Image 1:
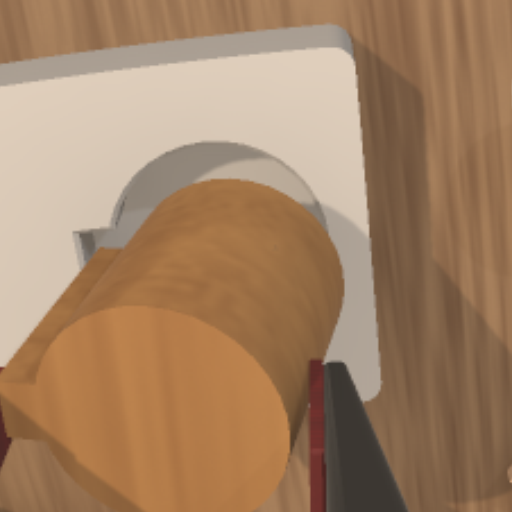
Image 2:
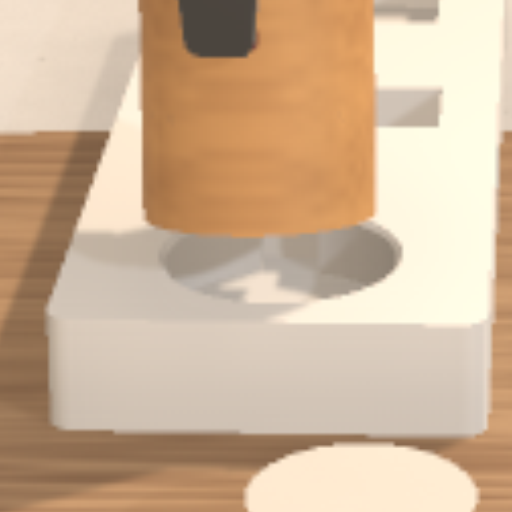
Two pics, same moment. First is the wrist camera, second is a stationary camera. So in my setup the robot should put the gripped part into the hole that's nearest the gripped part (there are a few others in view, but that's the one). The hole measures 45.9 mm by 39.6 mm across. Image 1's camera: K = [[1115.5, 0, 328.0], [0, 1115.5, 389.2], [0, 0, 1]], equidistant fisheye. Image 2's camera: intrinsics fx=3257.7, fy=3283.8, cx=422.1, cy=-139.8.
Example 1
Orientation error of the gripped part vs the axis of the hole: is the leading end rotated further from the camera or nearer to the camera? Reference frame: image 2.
nearer
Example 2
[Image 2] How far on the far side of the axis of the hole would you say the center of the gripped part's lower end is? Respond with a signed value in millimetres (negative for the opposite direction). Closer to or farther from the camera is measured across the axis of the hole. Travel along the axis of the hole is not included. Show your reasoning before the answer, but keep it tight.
Image 2: leading end at (260, 213), hole at (280, 253)
Image 1: leading end at (237, 279), hole at (218, 246)
Let g be the gap along the axis, d the offset away from image 2's camera, and s the offset to the right in image 2
s ≈ -3.4 mm
In image 2 it looks 6.7 mm out along the axis: 0.92 g + 0.39 d = 6.7
In image 1 it looks 4.4 mm across the axis (right is positive): -0.92 d - 0.38 s = 4.4
Solving: g = 8.7 mm, d = -3.4 mm
Answer: -3.4
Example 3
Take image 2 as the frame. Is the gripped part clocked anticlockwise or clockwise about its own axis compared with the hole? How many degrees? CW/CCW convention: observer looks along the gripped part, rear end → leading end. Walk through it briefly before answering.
Across its leading end, its midline runs from (146, 212) to (374, 214)
Matched to the hole, that would run from (145, 214) to (375, 212)
So it's rolled about 4° clockwise
Answer: clockwise, 4°
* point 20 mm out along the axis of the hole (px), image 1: (209, 293)
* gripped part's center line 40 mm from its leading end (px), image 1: (172, 399)
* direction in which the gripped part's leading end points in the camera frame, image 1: [0.18, -0.53, 0.83]
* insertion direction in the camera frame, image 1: [-0.02, -0.51, 0.86]
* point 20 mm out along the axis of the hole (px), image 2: (279, 142)
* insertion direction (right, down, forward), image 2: [0.00, 0.96, 0.28]
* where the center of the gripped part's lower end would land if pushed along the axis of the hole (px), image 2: (261, 261)
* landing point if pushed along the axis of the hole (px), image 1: (239, 259)
